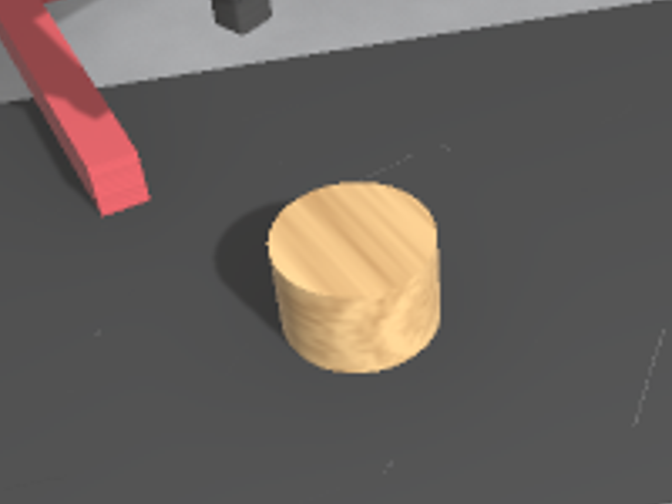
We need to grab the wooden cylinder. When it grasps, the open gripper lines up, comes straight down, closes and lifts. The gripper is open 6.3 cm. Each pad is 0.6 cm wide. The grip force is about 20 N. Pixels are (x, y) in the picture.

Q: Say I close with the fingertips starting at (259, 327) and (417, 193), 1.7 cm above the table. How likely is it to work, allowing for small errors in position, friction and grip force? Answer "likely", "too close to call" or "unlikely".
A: likely
